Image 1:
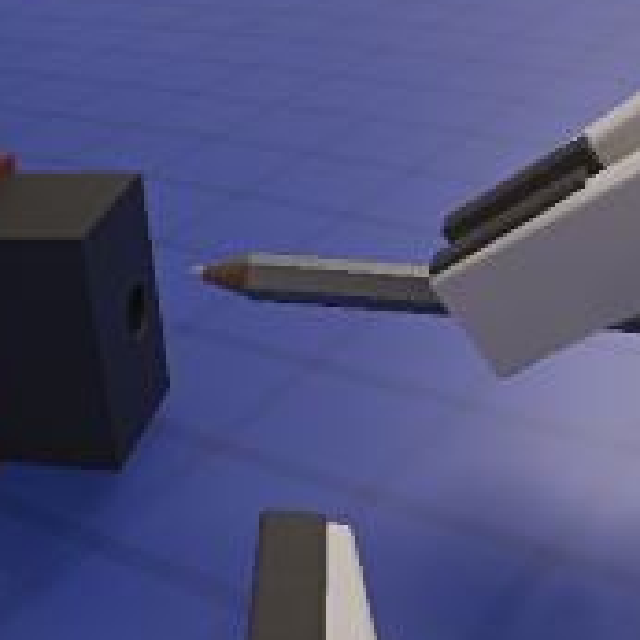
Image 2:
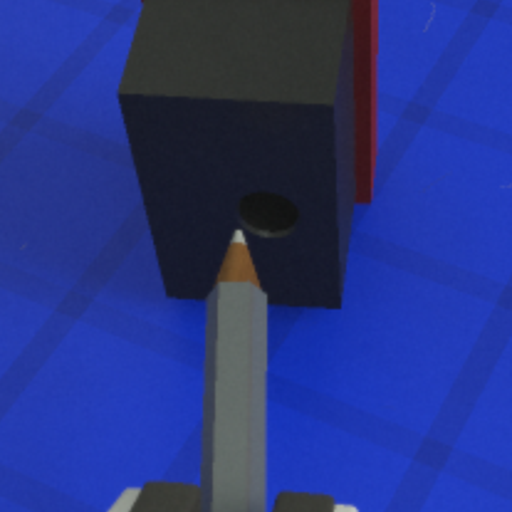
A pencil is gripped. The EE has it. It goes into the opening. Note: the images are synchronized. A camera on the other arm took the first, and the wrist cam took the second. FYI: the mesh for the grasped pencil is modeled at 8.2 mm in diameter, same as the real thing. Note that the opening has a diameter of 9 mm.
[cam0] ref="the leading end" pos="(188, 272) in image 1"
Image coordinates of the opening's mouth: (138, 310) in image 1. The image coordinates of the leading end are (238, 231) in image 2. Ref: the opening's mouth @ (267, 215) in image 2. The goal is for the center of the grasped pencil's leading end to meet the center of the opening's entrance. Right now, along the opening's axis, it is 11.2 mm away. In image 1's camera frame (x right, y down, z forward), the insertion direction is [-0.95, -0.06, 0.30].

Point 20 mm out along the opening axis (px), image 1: (244, 315)
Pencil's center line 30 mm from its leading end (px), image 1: (361, 285)
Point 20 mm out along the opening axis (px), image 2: (249, 321)
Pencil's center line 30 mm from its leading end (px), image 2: (234, 424)
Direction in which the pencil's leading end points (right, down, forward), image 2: [-0.02, -0.89, 0.45]
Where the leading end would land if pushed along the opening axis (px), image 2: (249, 172)
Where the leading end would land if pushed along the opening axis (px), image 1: (128, 270)

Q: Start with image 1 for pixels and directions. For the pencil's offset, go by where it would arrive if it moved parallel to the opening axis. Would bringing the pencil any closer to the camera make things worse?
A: Yes

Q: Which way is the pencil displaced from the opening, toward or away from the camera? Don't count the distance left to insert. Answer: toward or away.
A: toward

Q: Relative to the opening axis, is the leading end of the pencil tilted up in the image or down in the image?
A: Up

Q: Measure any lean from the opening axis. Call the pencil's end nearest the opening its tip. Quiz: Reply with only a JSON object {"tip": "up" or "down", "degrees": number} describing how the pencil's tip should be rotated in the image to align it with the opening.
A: {"tip": "down", "degrees": 2}

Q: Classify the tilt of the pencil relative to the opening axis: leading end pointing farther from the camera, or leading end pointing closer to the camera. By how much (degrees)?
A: Closer, 9 degrees

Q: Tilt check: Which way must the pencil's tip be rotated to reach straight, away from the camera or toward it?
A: The tip must be rotated 9° away from the camera.
